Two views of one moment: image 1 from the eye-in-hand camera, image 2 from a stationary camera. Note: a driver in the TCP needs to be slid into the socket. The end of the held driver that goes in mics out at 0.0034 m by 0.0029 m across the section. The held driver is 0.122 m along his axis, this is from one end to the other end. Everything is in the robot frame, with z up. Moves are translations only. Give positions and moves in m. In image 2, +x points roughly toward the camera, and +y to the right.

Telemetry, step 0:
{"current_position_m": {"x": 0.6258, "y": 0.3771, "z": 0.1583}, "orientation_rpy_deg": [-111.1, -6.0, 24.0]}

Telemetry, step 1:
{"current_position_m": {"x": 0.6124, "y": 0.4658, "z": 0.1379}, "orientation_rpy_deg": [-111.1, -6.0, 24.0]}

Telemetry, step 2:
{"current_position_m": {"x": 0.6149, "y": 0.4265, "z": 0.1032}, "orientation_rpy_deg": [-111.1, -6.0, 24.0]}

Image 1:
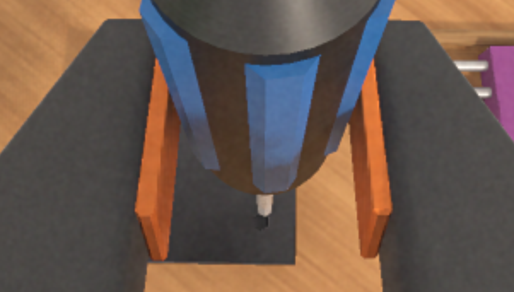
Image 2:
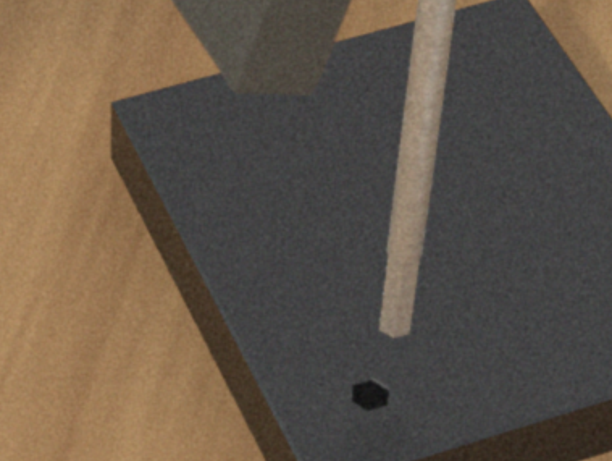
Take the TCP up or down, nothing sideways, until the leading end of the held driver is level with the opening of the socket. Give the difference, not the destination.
{"x": 0.0000, "y": 0.0000, "z": -0.0094}

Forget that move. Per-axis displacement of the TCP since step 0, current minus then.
{"x": -0.0109, "y": 0.0494, "z": -0.0551}

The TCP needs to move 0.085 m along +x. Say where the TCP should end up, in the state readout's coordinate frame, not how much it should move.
{"x": 0.6999, "y": 0.4265, "z": 0.1032}
